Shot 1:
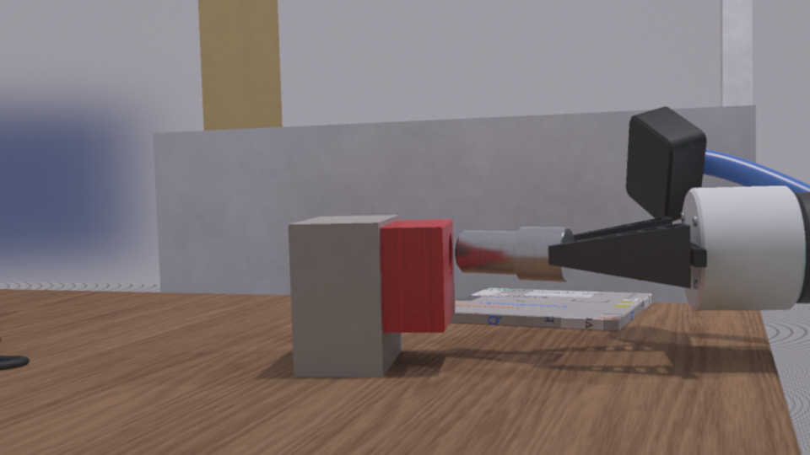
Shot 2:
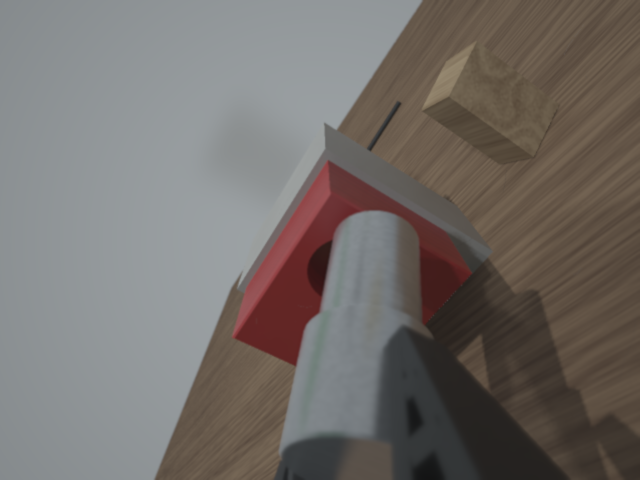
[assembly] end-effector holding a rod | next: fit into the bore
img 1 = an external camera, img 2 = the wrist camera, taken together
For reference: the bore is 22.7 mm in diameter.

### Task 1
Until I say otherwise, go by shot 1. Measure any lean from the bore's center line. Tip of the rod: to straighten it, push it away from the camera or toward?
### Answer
Toward

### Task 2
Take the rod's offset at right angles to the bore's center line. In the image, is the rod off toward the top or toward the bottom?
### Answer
Top

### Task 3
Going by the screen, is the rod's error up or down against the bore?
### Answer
The error is up on the screen.

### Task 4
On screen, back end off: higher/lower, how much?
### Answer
Lower, 2.5°

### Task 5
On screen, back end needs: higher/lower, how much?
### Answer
Higher, 2.5°

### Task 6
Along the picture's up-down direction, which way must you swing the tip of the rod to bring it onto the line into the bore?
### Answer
Downward

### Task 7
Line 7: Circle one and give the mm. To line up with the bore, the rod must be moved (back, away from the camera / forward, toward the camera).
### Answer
Forward, toward the camera, 14.9 mm
